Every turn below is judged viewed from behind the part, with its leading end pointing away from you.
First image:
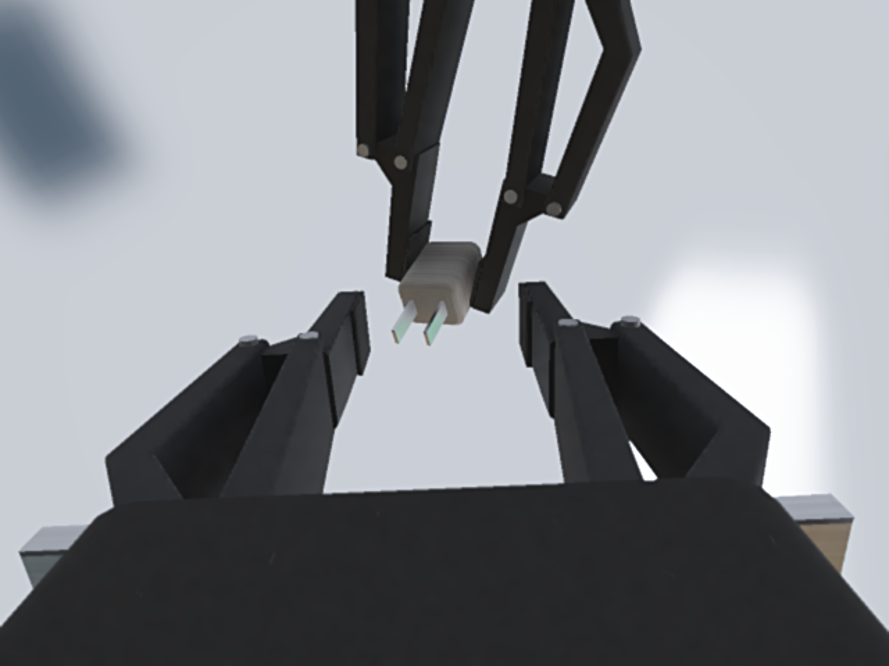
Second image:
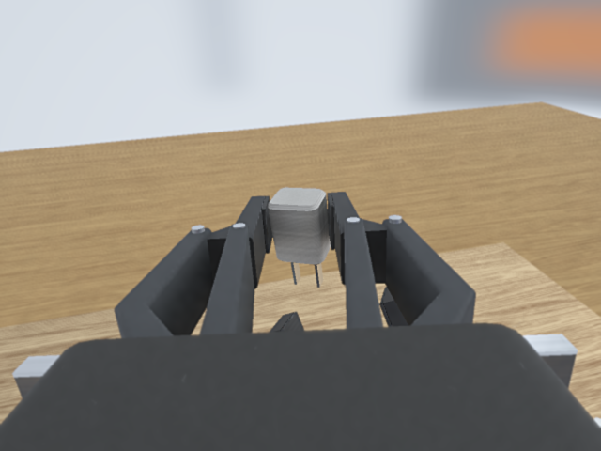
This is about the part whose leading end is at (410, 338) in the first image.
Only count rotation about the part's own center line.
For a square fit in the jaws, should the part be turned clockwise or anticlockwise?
Anticlockwise
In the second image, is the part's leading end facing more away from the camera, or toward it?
Away
